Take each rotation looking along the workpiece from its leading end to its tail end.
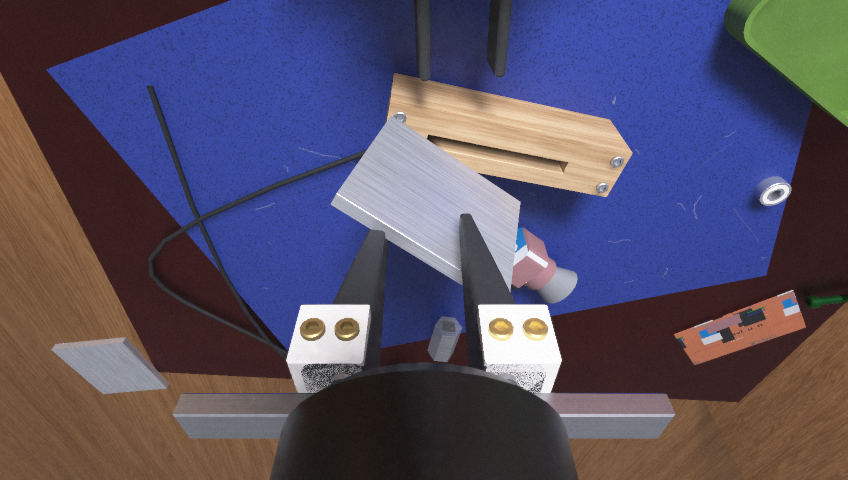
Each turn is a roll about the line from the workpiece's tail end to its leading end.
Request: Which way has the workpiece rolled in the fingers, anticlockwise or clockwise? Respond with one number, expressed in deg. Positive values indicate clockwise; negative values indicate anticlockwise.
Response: -31

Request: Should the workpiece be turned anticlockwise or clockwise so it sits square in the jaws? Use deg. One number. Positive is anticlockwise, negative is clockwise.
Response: -31
